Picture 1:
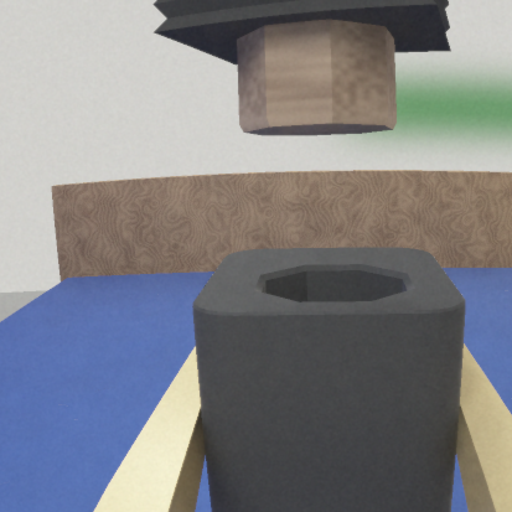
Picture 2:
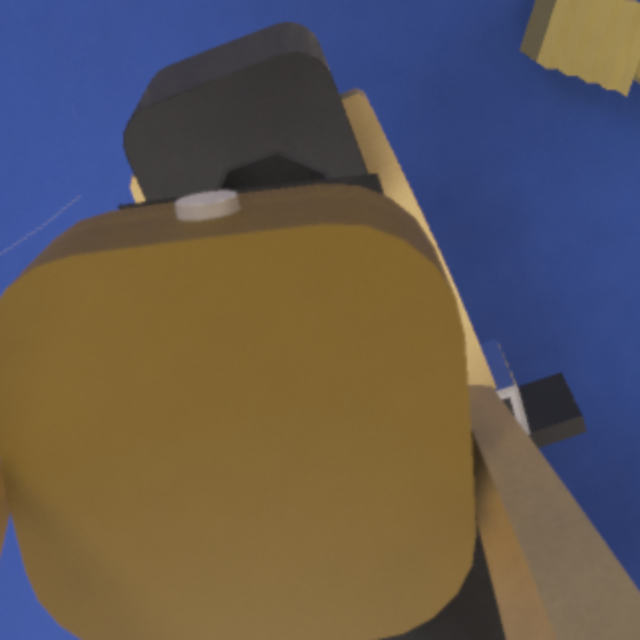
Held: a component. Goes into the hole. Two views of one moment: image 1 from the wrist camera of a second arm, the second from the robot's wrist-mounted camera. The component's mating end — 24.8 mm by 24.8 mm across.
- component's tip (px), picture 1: [319, 130]
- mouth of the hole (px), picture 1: [334, 281]
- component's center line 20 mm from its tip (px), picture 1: [316, 16]
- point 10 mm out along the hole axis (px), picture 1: [333, 224]
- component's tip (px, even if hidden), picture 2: [265, 266]
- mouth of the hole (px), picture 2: [274, 219]
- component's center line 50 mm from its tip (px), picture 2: [248, 360]
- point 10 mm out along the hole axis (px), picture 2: [275, 234]
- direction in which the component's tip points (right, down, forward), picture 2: [0.09, -0.41, 0.91]
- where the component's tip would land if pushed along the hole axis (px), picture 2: [264, 223]
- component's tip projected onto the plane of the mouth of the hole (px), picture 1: [321, 281]
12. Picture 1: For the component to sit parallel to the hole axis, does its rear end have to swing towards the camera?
yes
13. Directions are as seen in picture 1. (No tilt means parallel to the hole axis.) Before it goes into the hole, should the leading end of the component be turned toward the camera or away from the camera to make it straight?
away
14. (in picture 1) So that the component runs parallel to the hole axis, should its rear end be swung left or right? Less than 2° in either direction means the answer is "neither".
neither
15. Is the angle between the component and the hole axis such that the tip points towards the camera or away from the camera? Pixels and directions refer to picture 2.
away
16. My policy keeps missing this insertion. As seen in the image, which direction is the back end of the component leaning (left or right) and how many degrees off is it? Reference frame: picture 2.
Left, 3 degrees
